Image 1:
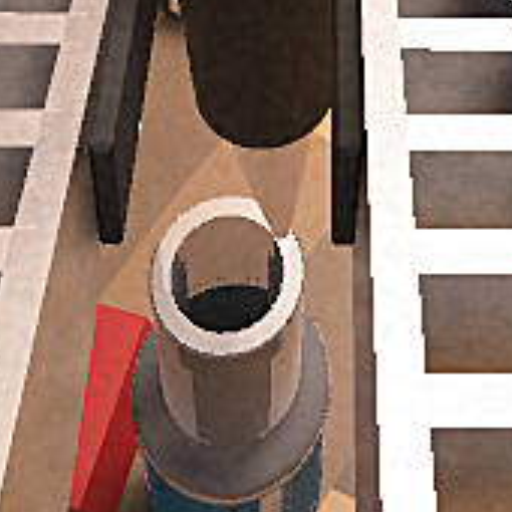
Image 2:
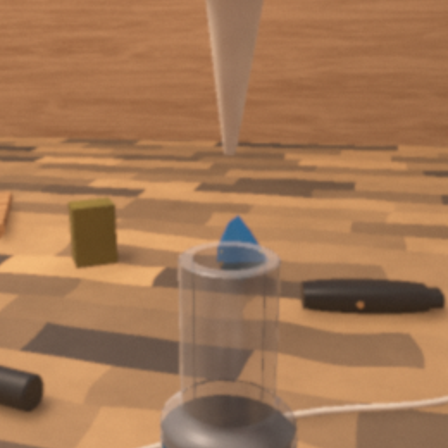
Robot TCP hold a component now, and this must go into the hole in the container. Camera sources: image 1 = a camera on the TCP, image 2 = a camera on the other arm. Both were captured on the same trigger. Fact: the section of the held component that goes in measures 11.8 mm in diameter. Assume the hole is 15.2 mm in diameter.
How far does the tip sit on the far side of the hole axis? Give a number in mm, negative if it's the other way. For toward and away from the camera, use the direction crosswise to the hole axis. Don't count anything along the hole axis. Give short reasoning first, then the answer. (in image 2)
Image 2: tip at [229, 153], hole at [229, 257]
Image 1: tip at [281, 229], hole at [227, 272]
Let g be the gap along the axis, d the offset away from image 2's camera, and s the offset to the right in image 2
s ≈ 0.0 mm
In image 2 it looks 21.7 mm out along the axis: 0.94 g + 0.34 d = 21.7
In image 1 it looks 6.7 mm across the axis (right is positive): 0.85 d - 0.52 s = 6.7
Solving: g = 20.2 mm, d = 7.9 mm
Answer: 7.9
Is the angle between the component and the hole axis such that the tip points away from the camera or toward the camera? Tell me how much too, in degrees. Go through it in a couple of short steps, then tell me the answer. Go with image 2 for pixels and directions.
If it were straight, the component would be seen about 79° from end-on
It's seen about 76° from end-on
Its rear end leans 79 - 76 = 3° toward the camera, so its tip points away from the camera
Answer: Away, 3°
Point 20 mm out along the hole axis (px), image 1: [224, 202]
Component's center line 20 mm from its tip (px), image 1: [272, 147]
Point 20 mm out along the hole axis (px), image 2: [229, 162]
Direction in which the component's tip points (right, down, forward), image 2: [0.02, 0.93, 0.37]
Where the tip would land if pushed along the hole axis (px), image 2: [229, 245]
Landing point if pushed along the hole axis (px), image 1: [279, 298]
